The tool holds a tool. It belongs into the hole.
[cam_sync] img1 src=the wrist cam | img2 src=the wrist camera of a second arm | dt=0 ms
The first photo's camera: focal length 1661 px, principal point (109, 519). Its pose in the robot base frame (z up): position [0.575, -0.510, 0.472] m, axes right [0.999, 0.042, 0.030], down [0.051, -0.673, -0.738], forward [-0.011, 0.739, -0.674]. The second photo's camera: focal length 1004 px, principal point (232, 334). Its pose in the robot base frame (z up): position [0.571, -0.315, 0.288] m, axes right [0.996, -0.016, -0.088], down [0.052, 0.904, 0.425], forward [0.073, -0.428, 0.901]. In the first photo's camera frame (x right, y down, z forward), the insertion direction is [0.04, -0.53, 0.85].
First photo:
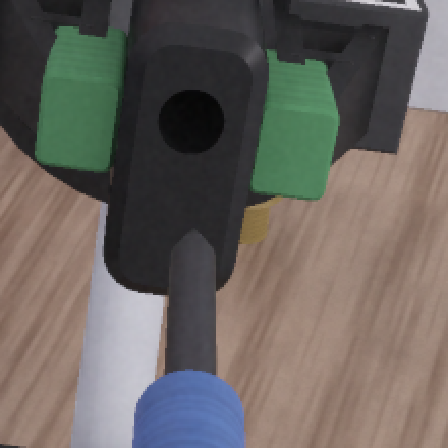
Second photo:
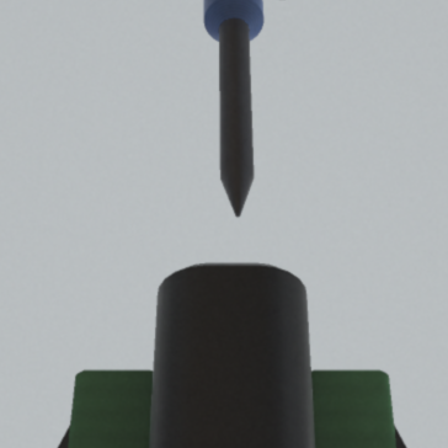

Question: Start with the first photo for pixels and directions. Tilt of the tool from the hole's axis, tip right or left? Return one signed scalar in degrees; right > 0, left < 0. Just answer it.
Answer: 1

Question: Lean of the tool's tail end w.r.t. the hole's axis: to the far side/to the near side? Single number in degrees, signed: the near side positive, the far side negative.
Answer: -1

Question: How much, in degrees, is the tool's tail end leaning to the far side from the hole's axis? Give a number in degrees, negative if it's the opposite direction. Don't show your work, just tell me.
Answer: 1

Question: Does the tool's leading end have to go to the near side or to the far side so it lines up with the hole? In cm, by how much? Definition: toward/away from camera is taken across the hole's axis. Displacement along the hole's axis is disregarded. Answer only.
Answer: 0.40 cm to the near side

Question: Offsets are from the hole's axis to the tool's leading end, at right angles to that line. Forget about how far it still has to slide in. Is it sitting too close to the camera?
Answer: No

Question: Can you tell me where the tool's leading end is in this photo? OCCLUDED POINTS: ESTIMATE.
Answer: (193, 231)

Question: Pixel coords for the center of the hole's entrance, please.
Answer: (191, 121)

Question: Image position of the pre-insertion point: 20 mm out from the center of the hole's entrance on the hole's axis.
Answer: (192, 193)

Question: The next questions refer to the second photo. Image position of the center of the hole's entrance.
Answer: (232, 371)

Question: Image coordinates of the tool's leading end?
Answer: (237, 215)

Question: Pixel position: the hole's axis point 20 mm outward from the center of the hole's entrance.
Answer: (232, 233)

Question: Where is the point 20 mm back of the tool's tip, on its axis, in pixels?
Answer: (235, 97)

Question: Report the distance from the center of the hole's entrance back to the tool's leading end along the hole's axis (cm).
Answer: 1.93

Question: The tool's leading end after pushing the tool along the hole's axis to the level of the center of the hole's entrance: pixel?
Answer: (238, 351)

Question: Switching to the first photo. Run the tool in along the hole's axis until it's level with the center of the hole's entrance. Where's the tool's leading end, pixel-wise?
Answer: (192, 159)

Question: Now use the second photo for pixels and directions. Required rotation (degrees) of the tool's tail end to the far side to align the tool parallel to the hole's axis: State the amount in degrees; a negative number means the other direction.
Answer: 1
